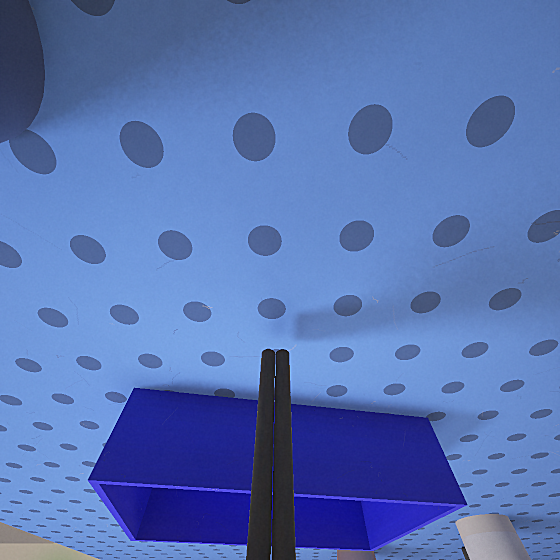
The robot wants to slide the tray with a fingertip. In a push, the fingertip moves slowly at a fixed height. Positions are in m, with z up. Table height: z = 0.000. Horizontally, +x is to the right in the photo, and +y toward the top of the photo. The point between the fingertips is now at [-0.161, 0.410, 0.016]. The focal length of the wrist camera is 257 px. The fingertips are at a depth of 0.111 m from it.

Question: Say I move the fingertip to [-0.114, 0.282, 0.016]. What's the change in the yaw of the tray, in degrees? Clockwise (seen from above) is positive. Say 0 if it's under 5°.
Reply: 32
